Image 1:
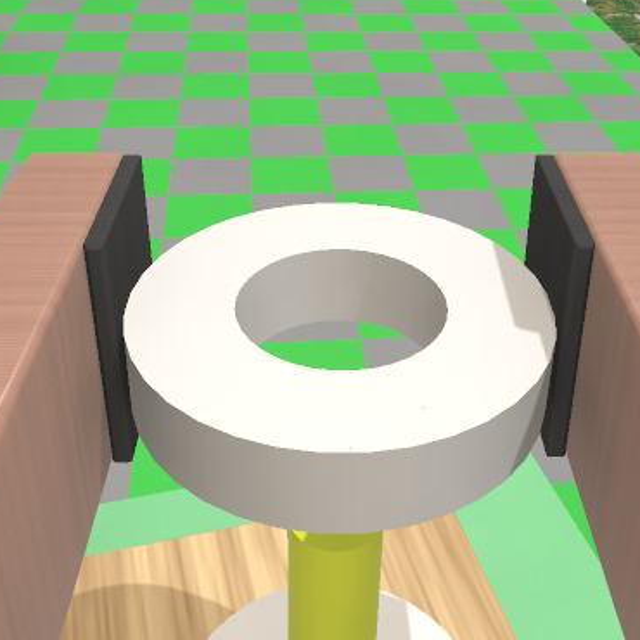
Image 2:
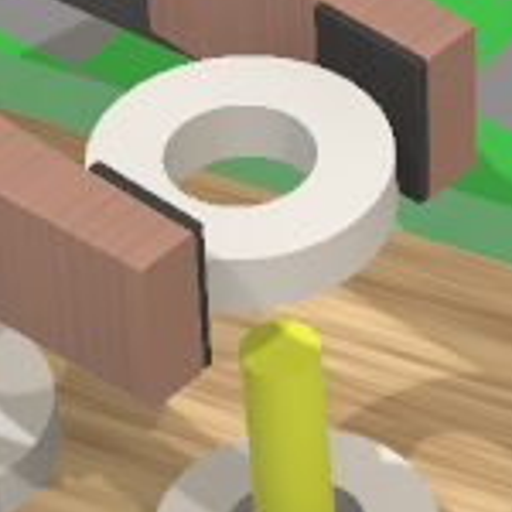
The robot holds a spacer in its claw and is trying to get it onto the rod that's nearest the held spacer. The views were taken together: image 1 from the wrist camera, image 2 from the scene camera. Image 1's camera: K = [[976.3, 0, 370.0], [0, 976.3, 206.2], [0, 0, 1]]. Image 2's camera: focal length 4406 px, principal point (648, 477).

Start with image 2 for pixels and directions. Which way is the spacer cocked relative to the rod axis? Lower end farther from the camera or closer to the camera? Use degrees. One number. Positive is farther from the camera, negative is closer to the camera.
0
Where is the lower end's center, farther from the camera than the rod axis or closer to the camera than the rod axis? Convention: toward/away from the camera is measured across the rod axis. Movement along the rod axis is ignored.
Farther
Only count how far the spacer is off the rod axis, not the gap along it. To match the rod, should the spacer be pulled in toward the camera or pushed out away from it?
Pulled in
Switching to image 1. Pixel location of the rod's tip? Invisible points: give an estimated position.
(336, 513)
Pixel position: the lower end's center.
(340, 379)
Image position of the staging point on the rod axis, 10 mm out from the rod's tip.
(338, 444)
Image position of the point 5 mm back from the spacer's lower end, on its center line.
(340, 336)
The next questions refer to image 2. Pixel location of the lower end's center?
(244, 206)
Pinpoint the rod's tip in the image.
(280, 348)
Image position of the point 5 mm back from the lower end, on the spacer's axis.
(241, 177)
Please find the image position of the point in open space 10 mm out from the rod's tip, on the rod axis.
(275, 292)
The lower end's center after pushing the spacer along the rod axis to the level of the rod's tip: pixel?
(256, 333)
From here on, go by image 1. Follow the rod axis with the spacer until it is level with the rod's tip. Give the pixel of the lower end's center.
(334, 544)
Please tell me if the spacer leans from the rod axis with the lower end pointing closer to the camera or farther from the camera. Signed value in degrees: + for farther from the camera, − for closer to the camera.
0
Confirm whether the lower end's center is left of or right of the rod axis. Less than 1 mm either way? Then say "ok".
ok
